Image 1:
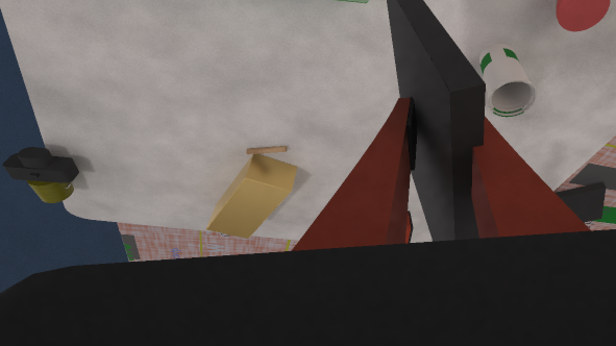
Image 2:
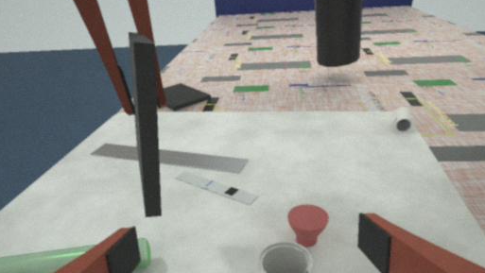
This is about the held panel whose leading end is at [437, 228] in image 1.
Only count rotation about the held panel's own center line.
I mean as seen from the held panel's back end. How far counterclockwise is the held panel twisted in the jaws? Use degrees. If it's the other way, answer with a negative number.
15

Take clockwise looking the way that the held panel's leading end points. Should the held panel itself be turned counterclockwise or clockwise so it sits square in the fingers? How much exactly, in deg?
Clockwise, 15°

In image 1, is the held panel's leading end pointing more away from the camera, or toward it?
Away
